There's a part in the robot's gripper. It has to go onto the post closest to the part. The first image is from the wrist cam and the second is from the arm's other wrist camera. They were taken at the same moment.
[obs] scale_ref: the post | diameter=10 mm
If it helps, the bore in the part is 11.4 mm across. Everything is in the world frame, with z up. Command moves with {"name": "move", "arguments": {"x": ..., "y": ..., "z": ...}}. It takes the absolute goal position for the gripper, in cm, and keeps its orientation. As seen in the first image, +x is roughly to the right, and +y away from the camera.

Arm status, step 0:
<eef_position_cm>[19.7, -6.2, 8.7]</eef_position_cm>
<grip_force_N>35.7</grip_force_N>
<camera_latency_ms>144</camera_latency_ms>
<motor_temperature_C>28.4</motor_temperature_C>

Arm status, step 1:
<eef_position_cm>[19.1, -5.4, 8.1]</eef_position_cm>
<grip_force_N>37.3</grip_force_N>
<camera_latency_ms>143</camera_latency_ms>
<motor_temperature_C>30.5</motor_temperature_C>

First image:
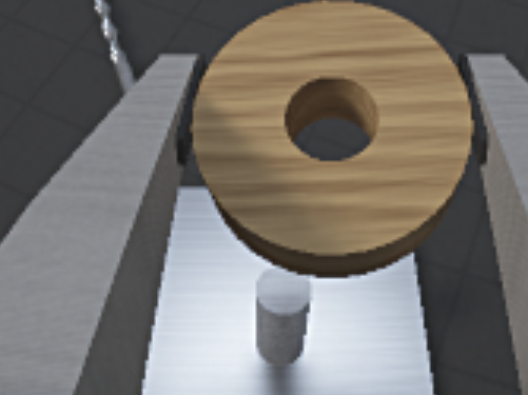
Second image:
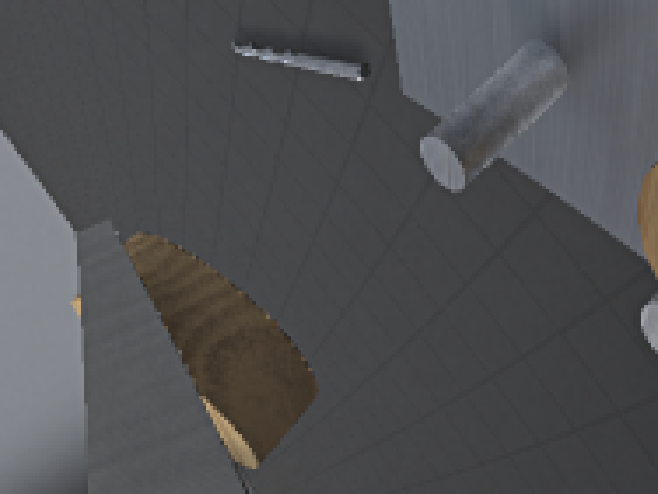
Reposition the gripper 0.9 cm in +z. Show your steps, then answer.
Now at [19.1, -5.4, 8.1]
Move by [0.0, 0.0, 0.9]
x: 19.1 + 0.0 = 19.1
y: -5.4 + 0.0 = -5.4
z: 8.1 + 0.9 = 9.0
Answer: {"name": "move", "arguments": {"x": 19.1, "y": -5.4, "z": 9.0}}

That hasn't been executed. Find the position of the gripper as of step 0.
[19.7, -6.2, 8.7]

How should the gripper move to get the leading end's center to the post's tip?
{"name": "move", "arguments": {"x": 18.6, "y": -5.3, "z": 3.8}}
